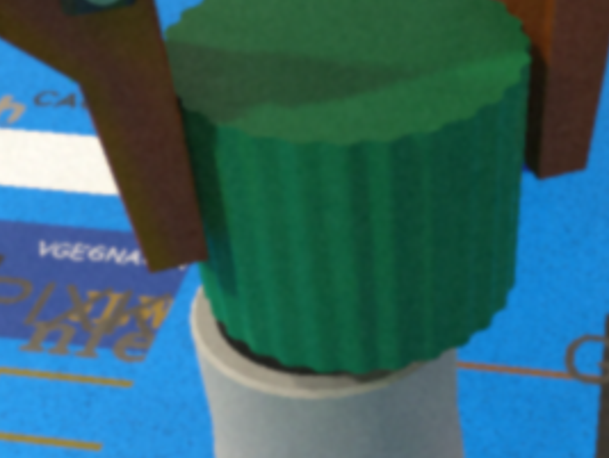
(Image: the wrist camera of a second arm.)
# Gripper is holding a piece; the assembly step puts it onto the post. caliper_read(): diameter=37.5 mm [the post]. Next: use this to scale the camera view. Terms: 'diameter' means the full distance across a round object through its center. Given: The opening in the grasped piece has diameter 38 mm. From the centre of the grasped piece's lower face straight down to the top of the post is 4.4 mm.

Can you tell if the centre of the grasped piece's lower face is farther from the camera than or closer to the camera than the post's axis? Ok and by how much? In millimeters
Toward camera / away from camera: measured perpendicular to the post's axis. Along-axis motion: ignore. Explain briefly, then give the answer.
Lower end at (360, 268), post at (324, 301)
Gap along the axis ≈ 4.4 mm
Pushed straight on, it lands at (361, 293)
Its miss has a component of 5.2 px farther from the camera
Scale that way ≈ 4.5 px/mm
Offset = 5.2 / 4.5 = 1.2 mm
Answer: 1.2 mm farther

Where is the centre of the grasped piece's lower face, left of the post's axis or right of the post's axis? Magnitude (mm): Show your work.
Lower end at (360, 268), post at (324, 301)
Gap along the axis ≈ 4.4 mm
Pushed straight on, it lands at (361, 293)
Its miss has a component of 37.8 px right
Scale that way ≈ 7.13 px/mm
Offset = 37.8 / 7.13 = 5.3 mm
Answer: 5.3 mm right
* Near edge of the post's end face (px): (330, 389)
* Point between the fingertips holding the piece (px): (351, 173)
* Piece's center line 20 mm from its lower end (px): (350, 135)
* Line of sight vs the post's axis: 52 degrees
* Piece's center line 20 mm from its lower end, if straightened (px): (350, 135)
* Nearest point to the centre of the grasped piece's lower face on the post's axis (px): (322, 276)
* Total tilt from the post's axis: 0 degrees
